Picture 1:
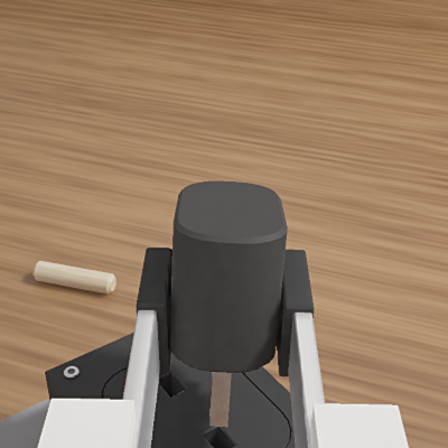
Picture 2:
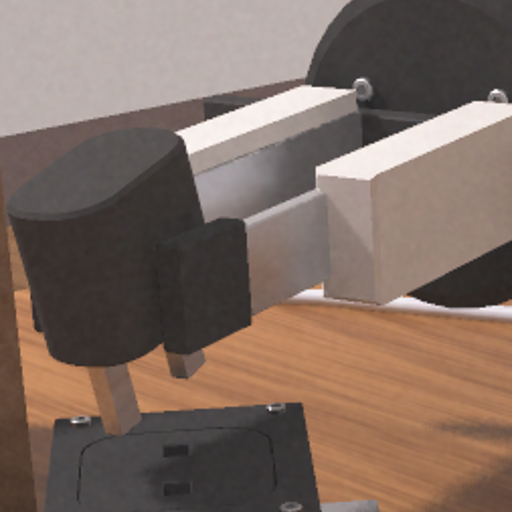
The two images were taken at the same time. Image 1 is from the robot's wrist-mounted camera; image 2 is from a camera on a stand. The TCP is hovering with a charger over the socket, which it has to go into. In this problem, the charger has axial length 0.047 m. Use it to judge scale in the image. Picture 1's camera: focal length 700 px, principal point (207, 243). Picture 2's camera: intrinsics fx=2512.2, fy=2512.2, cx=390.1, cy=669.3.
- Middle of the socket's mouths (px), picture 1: (194, 410)
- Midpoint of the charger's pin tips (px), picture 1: (219, 391)
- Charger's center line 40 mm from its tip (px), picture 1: (228, 237)
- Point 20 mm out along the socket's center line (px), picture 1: (193, 353)
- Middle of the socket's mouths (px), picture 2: (176, 468)
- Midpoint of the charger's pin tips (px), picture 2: (157, 399)
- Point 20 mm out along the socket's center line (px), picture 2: (168, 366)
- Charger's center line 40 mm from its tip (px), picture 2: (105, 206)
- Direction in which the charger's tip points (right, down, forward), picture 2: [0.19, 0.81, 0.55]
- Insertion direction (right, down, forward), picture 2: [0.04, 0.91, 0.40]
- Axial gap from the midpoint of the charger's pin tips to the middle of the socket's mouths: 11.5 mm
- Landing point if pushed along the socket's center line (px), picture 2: (162, 457)
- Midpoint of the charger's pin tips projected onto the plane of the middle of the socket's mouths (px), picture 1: (218, 423)

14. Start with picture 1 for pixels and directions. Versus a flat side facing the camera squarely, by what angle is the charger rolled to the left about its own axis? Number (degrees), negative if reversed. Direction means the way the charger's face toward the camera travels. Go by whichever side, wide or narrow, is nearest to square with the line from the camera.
-2

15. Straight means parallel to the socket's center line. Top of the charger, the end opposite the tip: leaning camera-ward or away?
Away

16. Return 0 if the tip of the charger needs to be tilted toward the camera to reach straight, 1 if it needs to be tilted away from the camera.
1

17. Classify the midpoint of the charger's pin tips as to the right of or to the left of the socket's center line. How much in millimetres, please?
Right, 6.2 mm

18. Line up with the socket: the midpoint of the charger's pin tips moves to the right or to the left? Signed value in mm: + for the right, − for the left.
-6.2

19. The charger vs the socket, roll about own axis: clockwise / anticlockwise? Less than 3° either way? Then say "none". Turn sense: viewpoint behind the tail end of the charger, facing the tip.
Clockwise

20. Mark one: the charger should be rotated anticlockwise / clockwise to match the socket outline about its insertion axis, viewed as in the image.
anticlockwise

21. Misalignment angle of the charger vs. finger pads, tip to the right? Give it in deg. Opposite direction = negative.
-2

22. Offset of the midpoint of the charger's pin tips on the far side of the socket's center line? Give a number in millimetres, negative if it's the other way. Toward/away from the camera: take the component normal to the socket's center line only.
-4.1

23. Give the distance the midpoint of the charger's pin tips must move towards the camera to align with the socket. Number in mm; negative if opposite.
-4.1

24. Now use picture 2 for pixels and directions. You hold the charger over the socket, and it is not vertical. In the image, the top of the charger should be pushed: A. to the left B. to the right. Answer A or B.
B

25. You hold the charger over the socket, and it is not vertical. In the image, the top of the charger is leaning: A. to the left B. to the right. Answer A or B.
A
